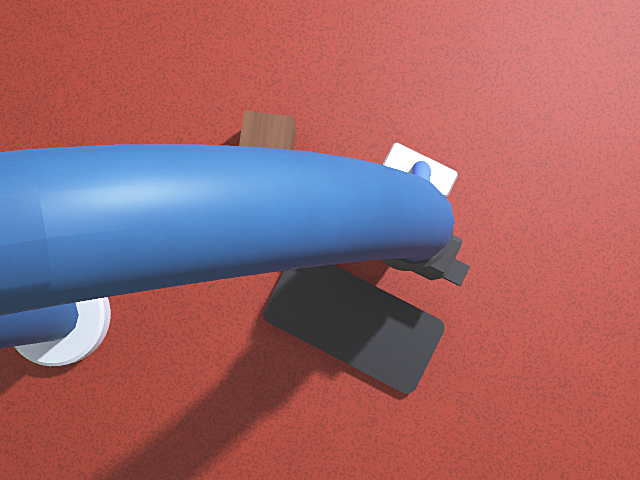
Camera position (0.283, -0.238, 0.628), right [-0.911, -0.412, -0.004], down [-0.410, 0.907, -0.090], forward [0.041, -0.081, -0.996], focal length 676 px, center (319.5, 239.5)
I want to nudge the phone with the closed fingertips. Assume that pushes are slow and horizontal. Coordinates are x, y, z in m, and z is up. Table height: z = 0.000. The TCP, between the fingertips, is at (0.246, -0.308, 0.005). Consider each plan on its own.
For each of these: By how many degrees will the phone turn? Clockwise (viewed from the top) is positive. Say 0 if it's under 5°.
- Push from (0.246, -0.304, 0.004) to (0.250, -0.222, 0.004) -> 0
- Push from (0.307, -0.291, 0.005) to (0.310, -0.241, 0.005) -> -21
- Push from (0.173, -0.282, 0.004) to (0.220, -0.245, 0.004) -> 17
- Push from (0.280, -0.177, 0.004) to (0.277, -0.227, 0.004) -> 19
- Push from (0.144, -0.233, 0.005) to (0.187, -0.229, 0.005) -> 0
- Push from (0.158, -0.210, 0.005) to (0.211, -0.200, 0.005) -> 12
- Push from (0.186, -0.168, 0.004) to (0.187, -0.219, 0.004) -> -17
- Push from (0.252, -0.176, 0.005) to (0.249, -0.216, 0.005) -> 0
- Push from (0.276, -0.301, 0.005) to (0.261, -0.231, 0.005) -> -10
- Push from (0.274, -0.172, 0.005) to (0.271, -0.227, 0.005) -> 16
